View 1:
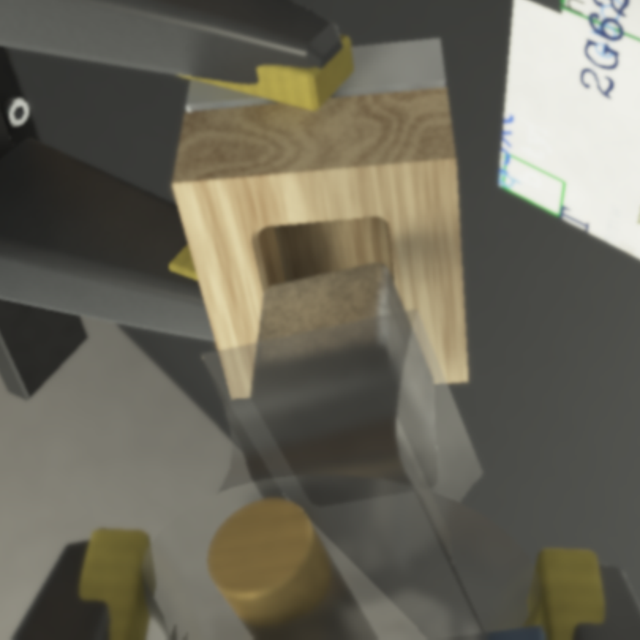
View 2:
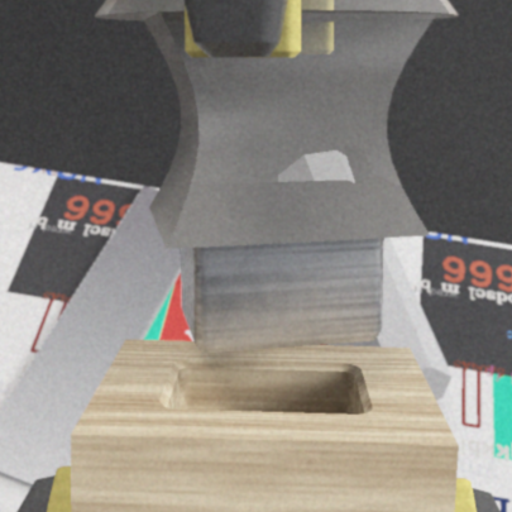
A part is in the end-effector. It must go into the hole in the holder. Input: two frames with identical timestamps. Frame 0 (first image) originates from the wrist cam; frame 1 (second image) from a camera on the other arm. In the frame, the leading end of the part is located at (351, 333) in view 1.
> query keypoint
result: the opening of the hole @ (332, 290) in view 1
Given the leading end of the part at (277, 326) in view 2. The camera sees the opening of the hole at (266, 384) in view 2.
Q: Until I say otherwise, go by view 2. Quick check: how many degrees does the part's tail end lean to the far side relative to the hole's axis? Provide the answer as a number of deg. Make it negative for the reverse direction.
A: -2.0
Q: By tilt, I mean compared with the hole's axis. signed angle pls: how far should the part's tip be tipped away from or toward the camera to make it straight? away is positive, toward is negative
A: -2.0°
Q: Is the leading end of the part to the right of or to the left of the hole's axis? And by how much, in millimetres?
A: 1.0 mm right
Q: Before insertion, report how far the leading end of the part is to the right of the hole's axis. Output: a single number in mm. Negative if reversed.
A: +1.0
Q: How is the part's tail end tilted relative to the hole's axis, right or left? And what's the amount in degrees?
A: 1.9° left
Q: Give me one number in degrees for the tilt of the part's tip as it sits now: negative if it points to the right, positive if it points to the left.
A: -1.9°
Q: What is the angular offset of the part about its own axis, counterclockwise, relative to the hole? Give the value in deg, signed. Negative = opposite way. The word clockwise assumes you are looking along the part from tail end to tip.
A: +12.1
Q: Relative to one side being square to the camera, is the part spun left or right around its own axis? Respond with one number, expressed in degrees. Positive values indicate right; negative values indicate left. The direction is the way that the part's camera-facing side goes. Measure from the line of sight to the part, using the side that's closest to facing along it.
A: +12.2
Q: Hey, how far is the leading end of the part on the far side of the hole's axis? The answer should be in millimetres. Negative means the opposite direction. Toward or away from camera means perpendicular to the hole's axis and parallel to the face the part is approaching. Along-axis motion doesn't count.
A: +2.0
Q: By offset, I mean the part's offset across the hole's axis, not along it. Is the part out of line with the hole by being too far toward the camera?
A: No
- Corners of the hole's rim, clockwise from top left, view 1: (255, 231), (388, 220), (402, 344), (282, 354)
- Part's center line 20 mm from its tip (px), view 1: (345, 484)
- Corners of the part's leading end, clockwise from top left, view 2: (185, 314), (343, 304), (379, 340), (200, 353)
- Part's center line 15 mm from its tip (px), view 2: (277, 189)
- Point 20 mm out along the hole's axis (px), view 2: (272, 197)
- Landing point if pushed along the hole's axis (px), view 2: (276, 378)
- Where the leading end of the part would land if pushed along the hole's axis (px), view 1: (350, 295)
